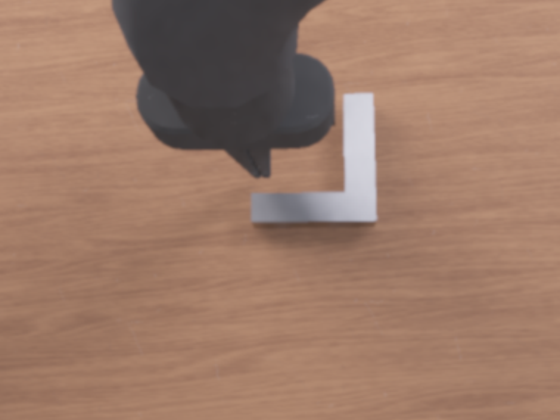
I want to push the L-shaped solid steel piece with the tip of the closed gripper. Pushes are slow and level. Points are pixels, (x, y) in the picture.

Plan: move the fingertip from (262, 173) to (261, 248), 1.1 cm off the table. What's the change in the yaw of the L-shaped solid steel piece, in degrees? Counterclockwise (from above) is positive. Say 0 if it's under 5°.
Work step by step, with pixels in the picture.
In the picture, it goes mostly down.
The center of mass is at (334, 180).
The push's line passes left of the center of mass.
Pushing down, left of the center of mass, turns it counterclockwise.
Answer: 32
